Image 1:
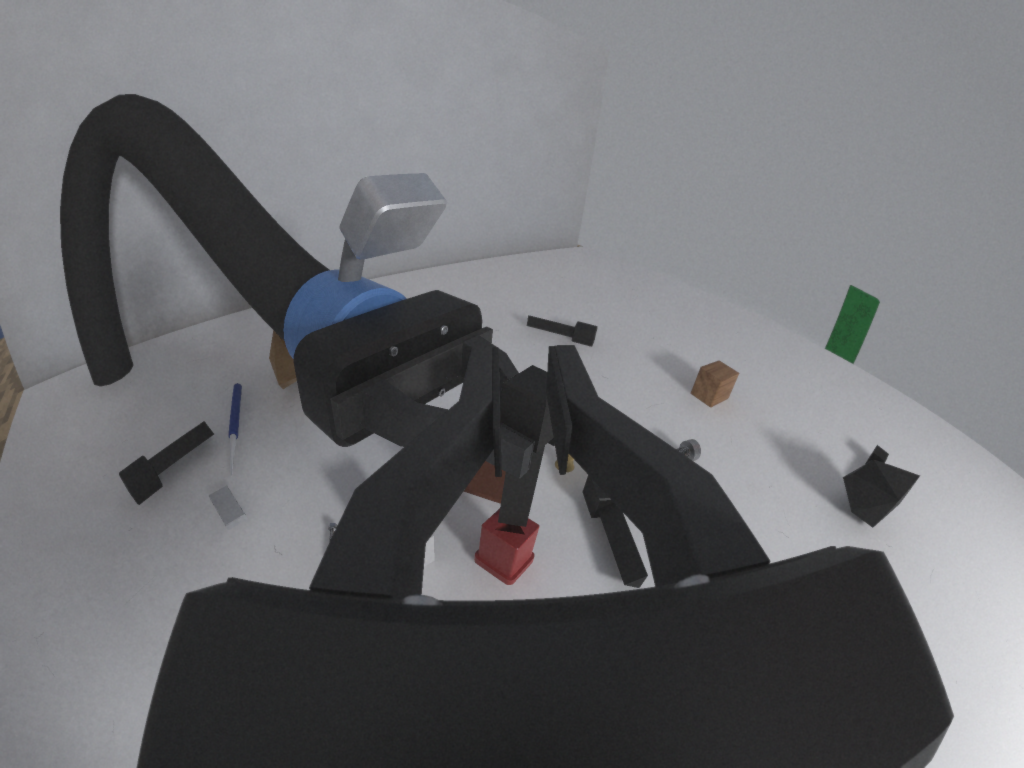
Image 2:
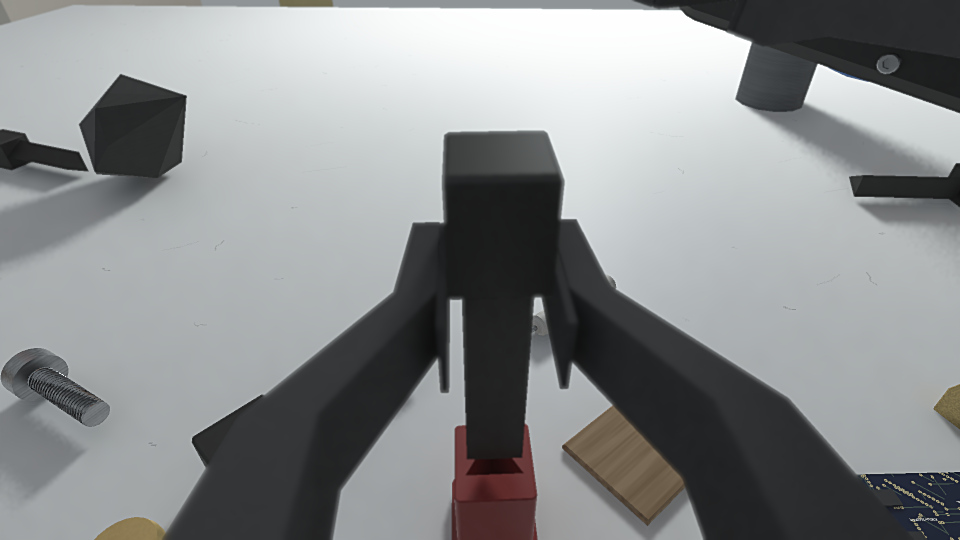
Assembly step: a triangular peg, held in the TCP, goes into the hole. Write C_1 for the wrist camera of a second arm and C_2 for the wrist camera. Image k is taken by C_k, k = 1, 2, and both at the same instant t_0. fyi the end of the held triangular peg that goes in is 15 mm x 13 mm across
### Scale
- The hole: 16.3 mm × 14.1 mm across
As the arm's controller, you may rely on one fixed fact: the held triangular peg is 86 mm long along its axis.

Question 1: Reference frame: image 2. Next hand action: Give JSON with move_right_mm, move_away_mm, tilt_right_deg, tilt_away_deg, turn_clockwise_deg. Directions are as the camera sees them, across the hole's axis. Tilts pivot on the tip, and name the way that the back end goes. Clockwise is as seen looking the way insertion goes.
{"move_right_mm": 0.0, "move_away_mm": -0.3, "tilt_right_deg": 0, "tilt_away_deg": 0, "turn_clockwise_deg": 0}
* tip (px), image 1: (512, 518)
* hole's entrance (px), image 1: (510, 525)
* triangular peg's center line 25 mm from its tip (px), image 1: (519, 487)
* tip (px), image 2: (493, 444)
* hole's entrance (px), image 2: (493, 459)
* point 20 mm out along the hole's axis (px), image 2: (493, 414)
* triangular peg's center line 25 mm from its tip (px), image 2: (494, 383)
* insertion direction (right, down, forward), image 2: [0.01, 0.80, 0.60]
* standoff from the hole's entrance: 6 mm
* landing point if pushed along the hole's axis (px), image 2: (493, 458)
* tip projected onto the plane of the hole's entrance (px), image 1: (511, 525)
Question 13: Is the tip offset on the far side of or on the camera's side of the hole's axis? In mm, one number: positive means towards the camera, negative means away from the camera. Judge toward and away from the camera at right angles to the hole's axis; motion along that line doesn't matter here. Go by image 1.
0
